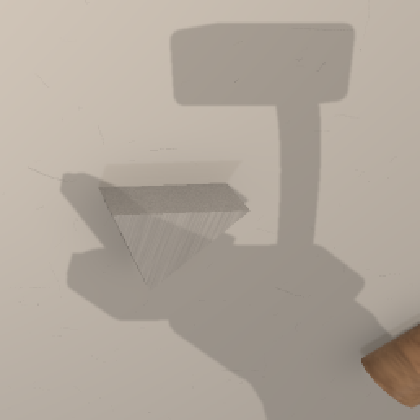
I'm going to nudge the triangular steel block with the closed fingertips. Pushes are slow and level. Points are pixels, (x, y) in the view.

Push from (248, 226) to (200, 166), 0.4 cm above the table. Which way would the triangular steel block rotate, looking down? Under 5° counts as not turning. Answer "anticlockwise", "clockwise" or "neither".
anticlockwise
